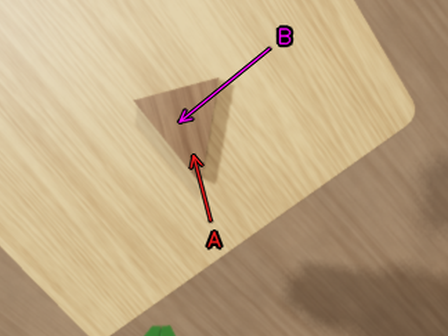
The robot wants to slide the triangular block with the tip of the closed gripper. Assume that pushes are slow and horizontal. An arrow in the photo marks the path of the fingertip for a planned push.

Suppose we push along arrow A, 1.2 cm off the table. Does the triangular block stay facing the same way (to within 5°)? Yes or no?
Yes
